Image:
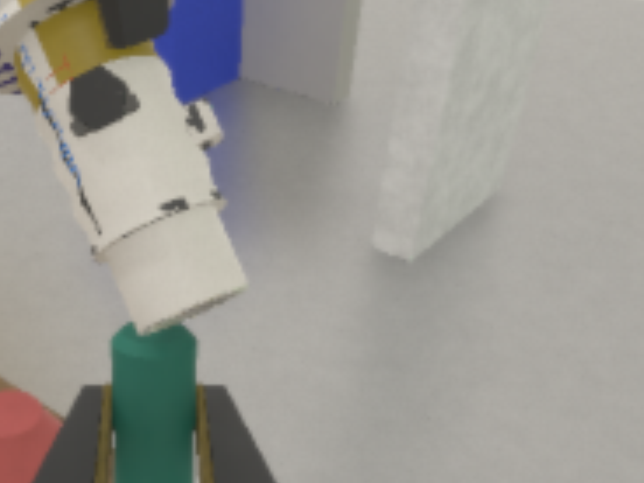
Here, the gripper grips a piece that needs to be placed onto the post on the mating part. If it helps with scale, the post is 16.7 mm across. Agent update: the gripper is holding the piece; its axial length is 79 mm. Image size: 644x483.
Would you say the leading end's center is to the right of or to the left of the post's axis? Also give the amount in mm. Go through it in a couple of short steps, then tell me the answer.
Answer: Leading end at (194, 311), post at (153, 330)
Gap along the axis ≈ 7.2 mm
Pushed straight on, it lands at (193, 348)
Its miss has a component of 39.7 px right
Scale that way ≈ 5.36 px/mm
Offset = 39.7 / 5.36 = 7.4 mm
=> right, 7.4 mm
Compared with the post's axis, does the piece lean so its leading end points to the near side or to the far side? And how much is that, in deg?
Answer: near side, 27 degrees
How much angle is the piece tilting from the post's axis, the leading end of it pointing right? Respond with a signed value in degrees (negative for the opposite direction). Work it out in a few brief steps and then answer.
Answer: Leading end at (194, 311)
50 mm back along its center line: (84, 57)
If it were straight, that would be at (201, 6)
The difference has a component of 121.8 px left
At about 6.01 px/mm, that's 121.8 / 6.01 = 20.3 mm
Its back end leans asin(20.3 / 50) = 24° that way, so its leading end points right
=> 24
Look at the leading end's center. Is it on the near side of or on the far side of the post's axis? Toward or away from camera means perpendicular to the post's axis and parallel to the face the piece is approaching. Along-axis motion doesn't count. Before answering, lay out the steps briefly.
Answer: Leading end at (194, 311), post at (153, 330)
Gap along the axis ≈ 7.2 mm
Pushed straight on, it lands at (193, 348)
Its miss has a component of 17.9 px to the near side
Scale that way ≈ 2.15 px/mm
Offset = 17.9 / 2.15 = 8.3 mm
=> near side
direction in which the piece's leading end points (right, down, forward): [0.40, 0.92, -0.03]
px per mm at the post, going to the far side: 2.1
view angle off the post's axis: 67 degrees
